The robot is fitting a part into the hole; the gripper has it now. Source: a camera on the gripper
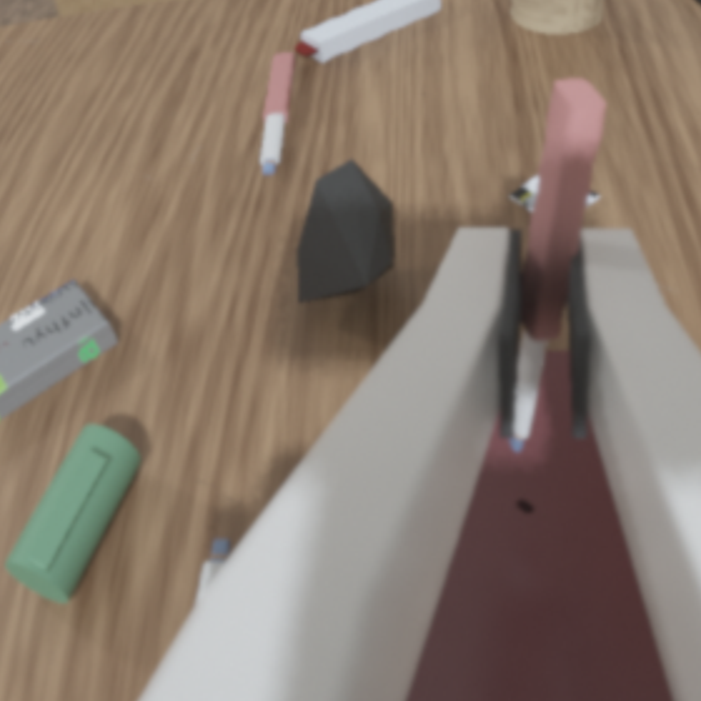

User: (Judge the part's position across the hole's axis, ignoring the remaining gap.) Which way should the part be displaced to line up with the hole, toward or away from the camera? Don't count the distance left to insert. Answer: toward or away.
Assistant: toward
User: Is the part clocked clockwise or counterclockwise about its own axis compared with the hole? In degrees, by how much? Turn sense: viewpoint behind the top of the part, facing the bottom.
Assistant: Unclear from this view: somewhere between 48.0° clockwise and 9.0° clockwise. A closer look or another angle would help.
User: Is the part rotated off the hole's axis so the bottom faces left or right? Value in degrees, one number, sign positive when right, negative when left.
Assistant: -7.6
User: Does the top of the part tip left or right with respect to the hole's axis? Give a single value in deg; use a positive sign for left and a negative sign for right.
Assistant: -7.6
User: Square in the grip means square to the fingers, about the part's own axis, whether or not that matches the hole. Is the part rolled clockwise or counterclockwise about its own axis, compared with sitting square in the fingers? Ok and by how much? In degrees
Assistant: Hard to tell from this view: probably between 3.0° clockwise and 36.0° counterclockwise. A closer look or another angle would help.
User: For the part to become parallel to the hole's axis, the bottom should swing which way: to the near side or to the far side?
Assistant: Far side
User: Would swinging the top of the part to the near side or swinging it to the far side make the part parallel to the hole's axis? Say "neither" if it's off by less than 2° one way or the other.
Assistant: Near side
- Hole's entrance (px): (525, 506)
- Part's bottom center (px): (515, 444)
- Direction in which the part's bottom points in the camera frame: [-0.13, 0.76, 0.64]
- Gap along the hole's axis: 19.6 mm
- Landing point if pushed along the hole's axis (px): (517, 501)
